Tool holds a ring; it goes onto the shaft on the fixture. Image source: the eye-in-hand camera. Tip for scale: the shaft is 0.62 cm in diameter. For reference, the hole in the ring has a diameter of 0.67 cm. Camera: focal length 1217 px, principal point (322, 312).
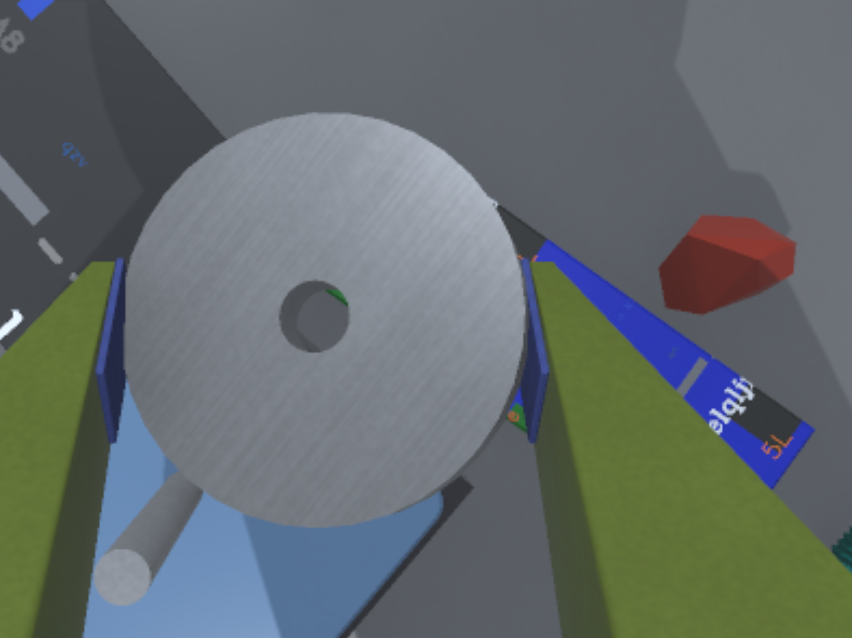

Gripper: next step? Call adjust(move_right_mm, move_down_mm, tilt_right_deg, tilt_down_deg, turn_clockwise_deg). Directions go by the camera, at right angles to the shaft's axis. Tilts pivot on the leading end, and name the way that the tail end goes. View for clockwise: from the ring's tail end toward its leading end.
adjust(-22.6, 28.1, 14, 7, 0)
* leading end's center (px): (330, 323)
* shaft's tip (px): (122, 577)
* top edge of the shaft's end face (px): (122, 548)
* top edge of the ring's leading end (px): (335, 130)
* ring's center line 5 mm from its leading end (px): (317, 318)
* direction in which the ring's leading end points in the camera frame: [0.24, 0.11, 0.97]
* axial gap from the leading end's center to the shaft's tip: 15 mm
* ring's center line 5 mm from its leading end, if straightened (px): (330, 324)
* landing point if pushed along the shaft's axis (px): (329, 320)
